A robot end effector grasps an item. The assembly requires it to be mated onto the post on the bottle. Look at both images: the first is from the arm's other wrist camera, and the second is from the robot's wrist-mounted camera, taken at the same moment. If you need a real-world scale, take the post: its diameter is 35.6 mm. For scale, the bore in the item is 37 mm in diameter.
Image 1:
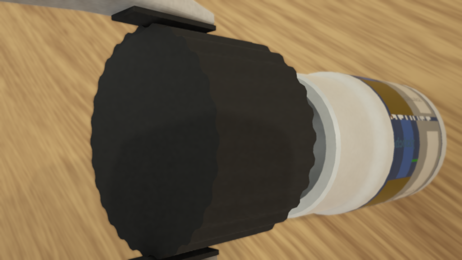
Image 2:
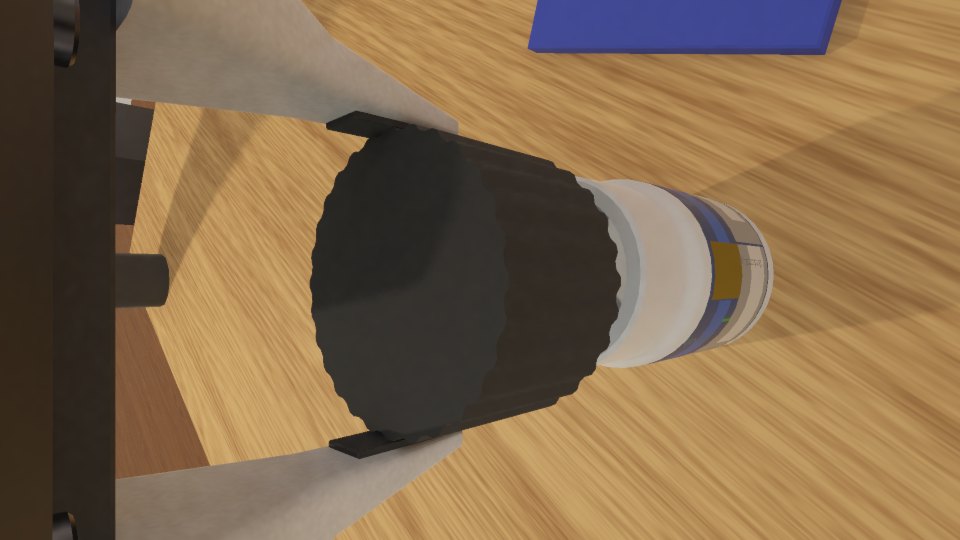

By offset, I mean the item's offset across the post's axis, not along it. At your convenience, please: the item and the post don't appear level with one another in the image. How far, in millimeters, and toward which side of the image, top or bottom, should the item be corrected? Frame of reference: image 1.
Toward the bottom, 1.7 mm
